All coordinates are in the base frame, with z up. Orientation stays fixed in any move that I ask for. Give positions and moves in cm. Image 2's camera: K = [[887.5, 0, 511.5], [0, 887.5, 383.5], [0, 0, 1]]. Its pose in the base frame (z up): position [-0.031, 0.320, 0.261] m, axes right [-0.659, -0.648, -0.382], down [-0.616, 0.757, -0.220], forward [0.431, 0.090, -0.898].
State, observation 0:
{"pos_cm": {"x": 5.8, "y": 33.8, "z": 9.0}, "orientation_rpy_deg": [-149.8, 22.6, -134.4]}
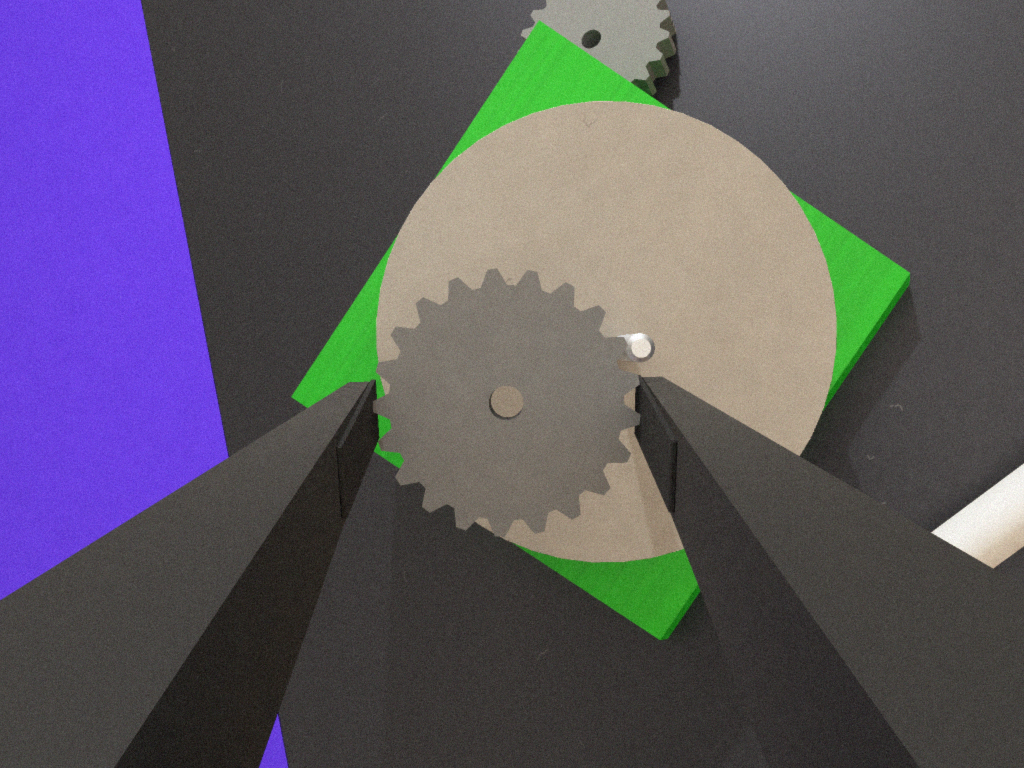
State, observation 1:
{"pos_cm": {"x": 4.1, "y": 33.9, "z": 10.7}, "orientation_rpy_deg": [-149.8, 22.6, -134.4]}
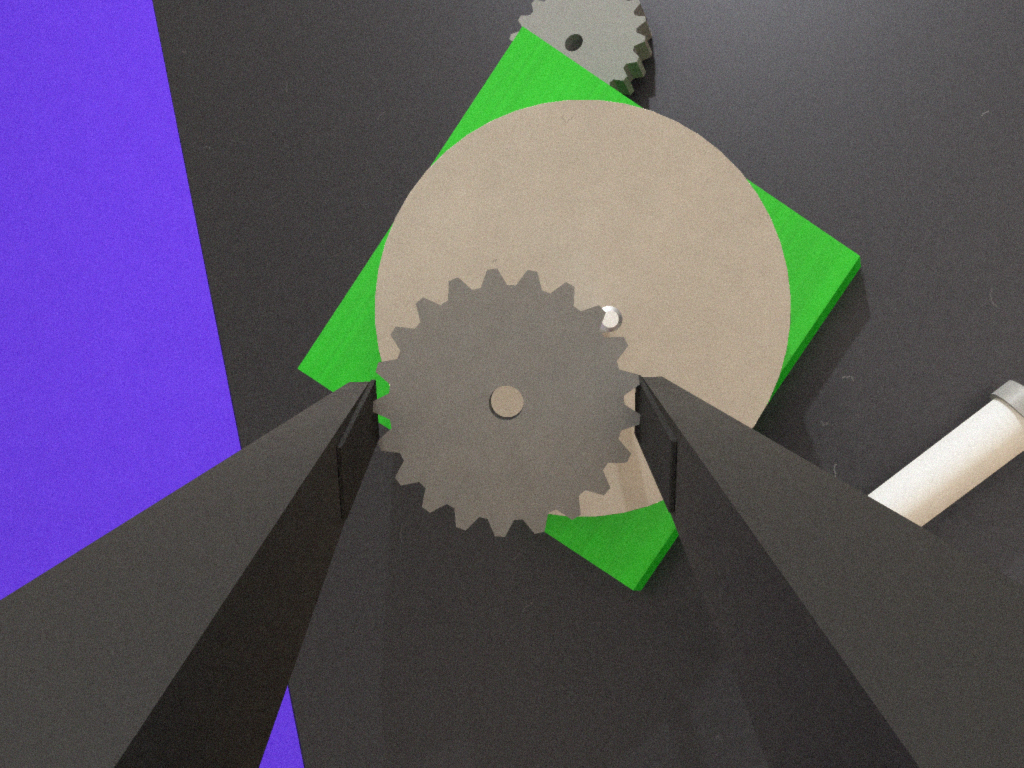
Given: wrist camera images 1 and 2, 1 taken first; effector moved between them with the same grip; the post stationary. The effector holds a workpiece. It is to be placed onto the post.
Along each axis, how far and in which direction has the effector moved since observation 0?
{"x": -1.7, "y": 0.1, "z": 1.7}
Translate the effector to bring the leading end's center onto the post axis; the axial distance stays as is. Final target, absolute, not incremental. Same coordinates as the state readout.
{"x": 3.6, "y": 31.1, "z": 10.2}
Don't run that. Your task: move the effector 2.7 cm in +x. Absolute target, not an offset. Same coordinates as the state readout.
{"x": 6.8, "y": 33.9, "z": 10.7}
